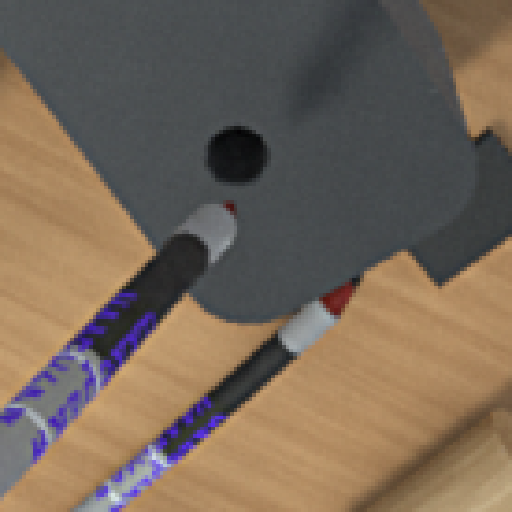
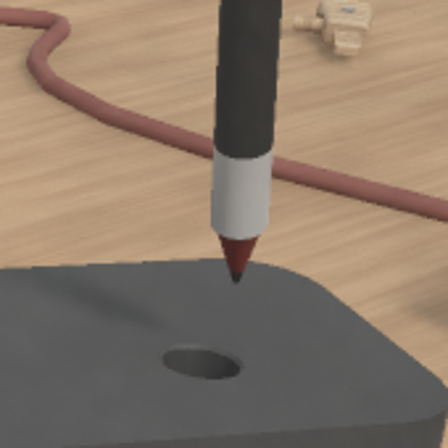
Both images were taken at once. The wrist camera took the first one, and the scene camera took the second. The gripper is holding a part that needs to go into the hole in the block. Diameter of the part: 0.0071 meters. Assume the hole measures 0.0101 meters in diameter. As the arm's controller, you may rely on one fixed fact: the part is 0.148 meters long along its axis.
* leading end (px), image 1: (234,203)
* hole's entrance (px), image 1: (237,156)
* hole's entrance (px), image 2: (200,361)
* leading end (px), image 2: (235,282)
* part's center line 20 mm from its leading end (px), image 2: (243,149)
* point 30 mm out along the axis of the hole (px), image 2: (239,135)
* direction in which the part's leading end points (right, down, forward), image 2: [0.08, 0.71, 0.70]
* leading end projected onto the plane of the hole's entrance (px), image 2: (221,365)
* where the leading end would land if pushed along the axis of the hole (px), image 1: (235,171)
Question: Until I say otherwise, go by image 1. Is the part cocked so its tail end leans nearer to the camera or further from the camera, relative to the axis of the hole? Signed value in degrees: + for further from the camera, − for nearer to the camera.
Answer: -4
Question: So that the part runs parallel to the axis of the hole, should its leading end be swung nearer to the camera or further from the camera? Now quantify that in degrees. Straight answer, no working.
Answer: 4 deg nearer
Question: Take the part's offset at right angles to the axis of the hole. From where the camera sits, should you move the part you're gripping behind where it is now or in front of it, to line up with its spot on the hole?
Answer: In front
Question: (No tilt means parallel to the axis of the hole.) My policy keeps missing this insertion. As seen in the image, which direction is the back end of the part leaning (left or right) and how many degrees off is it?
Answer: Left, 18 degrees
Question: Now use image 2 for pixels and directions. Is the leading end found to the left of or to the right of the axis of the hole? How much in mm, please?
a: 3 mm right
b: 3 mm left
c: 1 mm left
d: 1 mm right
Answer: a
